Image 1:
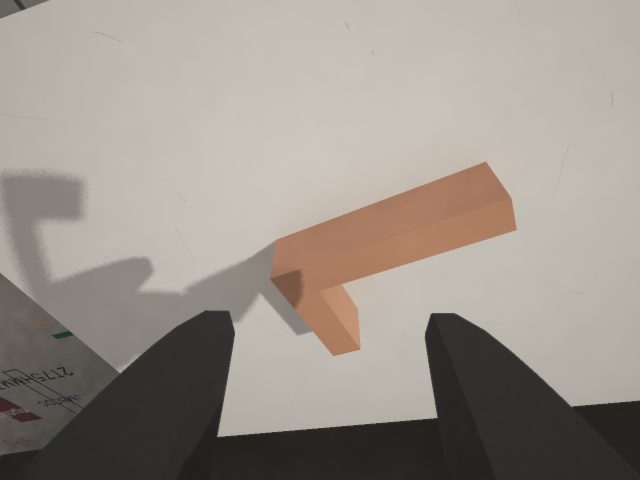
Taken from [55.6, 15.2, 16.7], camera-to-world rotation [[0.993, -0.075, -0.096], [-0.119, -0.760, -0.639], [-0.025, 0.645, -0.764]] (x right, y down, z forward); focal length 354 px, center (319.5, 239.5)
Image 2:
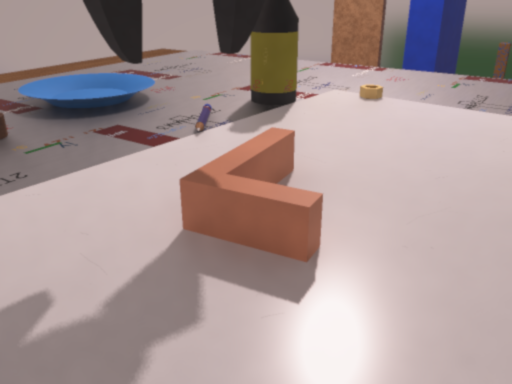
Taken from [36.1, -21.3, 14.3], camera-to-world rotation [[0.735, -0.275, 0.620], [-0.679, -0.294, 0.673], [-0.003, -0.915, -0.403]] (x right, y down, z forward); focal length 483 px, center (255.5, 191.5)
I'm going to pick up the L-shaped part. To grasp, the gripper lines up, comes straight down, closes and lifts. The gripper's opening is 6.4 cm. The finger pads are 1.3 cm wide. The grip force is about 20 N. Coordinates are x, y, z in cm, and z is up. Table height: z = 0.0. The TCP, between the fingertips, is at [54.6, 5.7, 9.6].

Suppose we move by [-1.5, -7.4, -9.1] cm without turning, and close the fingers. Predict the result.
It's held firmly, and lifts cleanly.

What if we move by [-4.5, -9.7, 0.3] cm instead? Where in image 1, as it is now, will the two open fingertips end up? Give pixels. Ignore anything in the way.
[198, 446] and [324, 449]

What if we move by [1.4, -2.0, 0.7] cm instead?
[283, 370] and [469, 373]
